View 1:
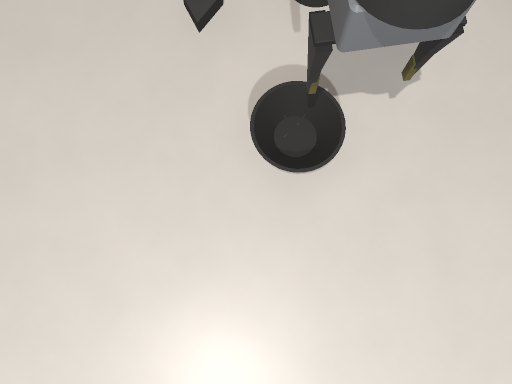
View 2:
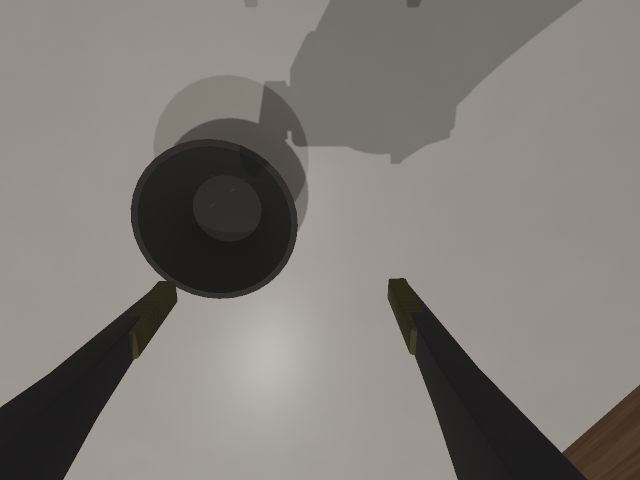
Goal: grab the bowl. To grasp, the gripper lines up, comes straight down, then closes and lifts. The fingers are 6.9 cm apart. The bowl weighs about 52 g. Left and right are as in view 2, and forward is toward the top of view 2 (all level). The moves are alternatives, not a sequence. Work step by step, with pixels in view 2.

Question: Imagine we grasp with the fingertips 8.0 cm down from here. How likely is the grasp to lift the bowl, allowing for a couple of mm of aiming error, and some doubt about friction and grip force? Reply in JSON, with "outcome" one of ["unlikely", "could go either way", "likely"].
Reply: Open fingertips: (226, 223) and (359, 222)
Their height above the table: 4.2 cm
Way in: clear.
Between the pads: nothing. They close 0.5 cm short of it.
Answer: {"outcome": "unlikely"}

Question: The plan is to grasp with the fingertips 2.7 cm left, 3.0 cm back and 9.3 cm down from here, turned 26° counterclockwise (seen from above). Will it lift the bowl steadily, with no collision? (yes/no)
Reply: Open fingertips: (195, 293) and (302, 243)
Their height above the table: 2.9 cm
Way in: clear.
The fingers overlap it by 0.8 cm from their tips.
They meet a corner or a slope.
That's too steep for friction to hold.
Answer: no
